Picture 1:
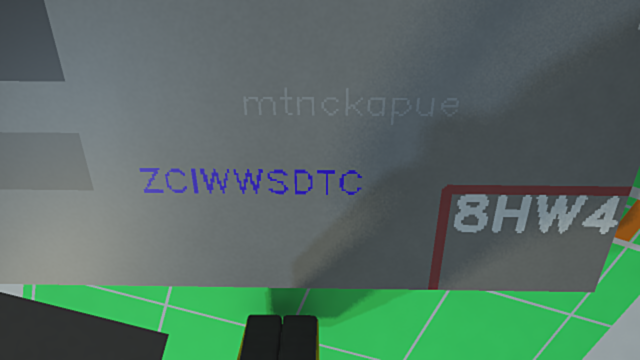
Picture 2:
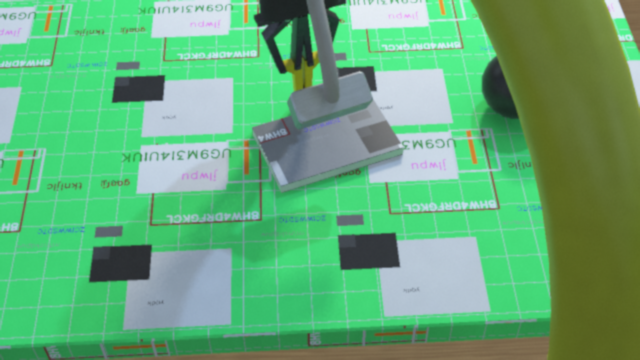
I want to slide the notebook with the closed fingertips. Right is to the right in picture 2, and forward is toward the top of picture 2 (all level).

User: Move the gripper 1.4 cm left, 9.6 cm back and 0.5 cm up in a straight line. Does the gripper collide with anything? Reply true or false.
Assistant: true
